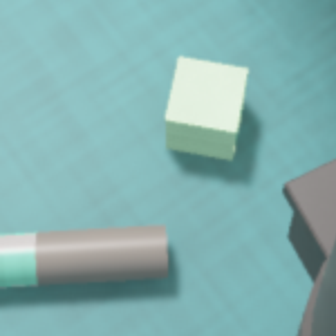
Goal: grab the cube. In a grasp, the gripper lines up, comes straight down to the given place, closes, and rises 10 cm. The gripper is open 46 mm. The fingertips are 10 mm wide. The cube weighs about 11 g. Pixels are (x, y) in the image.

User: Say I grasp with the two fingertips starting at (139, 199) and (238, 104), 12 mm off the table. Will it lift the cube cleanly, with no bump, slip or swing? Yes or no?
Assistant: No
